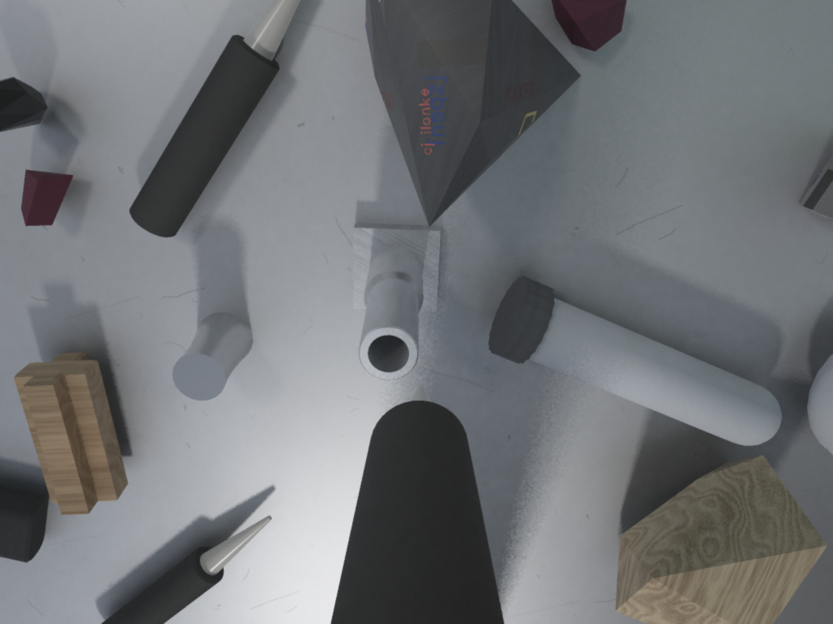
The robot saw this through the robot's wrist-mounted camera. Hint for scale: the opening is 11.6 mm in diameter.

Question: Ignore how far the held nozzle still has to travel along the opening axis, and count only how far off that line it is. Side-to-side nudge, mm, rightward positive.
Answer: -8 mm
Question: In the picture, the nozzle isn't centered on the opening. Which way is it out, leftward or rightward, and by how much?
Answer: Rightward, 8 mm
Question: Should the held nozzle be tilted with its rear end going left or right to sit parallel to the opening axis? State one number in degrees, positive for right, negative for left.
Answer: 1
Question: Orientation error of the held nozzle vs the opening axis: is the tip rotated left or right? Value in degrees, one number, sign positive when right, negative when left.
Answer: 1
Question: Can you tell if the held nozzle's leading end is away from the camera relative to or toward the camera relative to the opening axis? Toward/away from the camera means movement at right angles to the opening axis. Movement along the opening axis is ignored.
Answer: toward
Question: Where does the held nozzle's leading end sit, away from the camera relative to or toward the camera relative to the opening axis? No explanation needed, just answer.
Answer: toward
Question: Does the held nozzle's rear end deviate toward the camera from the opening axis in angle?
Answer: yes
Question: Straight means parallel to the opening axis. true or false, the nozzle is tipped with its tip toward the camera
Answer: false
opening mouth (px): [388, 353]
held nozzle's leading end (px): [419, 389]
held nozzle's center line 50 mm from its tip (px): [418, 468]
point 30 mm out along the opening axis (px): [383, 407]
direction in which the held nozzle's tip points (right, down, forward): [0.01, -0.16, 0.99]
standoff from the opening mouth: 25 mm
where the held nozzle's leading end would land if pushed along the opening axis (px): [419, 345]
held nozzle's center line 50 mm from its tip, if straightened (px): [420, 524]
